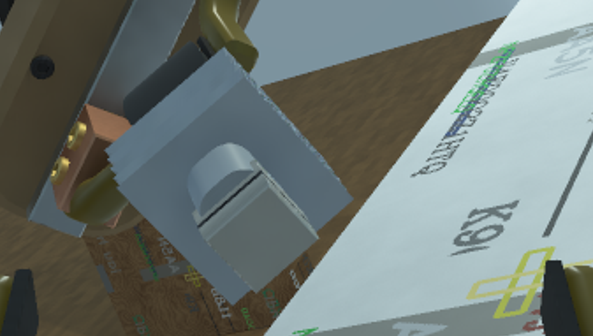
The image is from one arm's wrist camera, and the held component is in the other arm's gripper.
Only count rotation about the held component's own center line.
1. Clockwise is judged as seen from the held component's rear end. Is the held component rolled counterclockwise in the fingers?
yes
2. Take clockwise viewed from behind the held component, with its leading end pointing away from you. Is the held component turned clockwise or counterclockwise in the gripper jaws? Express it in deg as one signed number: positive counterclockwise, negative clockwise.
25
